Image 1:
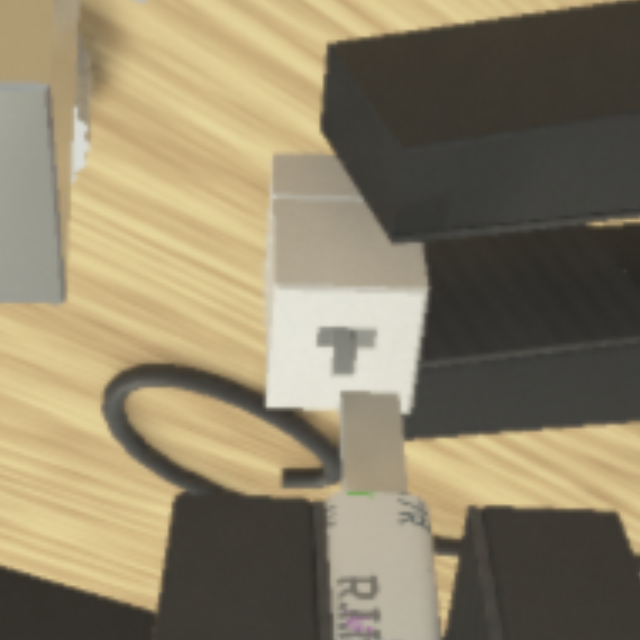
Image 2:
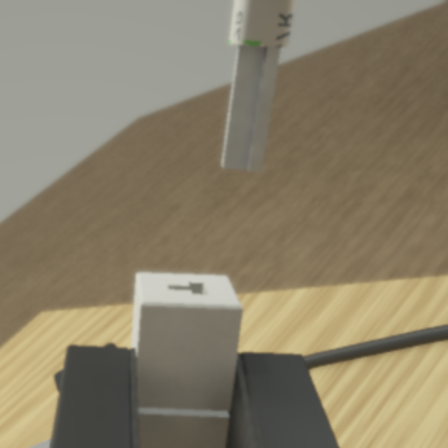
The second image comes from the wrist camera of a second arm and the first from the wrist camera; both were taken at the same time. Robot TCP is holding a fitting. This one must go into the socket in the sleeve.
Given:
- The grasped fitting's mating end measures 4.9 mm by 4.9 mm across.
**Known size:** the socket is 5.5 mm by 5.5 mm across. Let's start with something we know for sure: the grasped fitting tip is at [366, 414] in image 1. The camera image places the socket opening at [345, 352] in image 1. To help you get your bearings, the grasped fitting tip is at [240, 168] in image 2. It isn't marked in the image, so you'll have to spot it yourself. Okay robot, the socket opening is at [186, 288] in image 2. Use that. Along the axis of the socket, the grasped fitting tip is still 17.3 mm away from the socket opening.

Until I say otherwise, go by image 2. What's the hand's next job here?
Move the fitting 5.5 mm left. Then slide it straight in.
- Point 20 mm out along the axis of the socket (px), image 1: [355, 484]
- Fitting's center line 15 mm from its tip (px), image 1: [373, 525]
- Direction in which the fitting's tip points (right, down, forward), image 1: [0.09, -0.63, 0.78]
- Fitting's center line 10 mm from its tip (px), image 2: [251, 89]
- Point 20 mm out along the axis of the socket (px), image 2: [200, 145]
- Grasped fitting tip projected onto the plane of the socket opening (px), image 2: [225, 290]
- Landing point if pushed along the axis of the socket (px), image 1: [357, 302]
